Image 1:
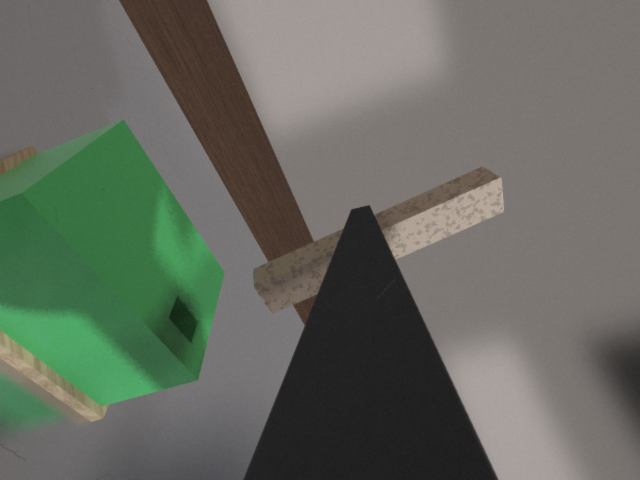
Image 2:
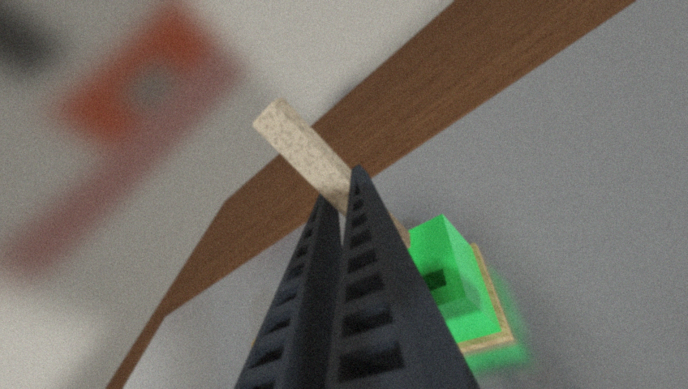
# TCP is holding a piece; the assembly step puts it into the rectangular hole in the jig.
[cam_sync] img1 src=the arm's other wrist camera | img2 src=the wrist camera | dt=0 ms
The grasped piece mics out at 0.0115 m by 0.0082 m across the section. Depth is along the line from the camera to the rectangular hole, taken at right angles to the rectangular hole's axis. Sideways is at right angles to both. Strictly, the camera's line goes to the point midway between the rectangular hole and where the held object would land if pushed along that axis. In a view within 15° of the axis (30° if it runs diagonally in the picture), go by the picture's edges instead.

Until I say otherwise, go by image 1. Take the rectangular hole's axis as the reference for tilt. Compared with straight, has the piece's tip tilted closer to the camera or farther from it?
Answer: Closer to the camera.

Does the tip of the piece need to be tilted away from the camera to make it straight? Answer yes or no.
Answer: yes

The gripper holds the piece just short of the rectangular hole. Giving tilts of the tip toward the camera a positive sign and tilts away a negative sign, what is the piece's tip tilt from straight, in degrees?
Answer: +5°

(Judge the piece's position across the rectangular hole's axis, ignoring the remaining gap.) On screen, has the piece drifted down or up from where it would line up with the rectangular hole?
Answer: Up

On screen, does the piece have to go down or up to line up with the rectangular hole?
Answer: Down

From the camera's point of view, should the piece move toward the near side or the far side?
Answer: Toward the near side.

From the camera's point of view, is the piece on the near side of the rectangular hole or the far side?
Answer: The far side.

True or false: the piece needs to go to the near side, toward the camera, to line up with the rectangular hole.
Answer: True

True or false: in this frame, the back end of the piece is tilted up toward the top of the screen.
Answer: True

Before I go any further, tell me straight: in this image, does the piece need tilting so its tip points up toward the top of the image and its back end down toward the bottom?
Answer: Yes
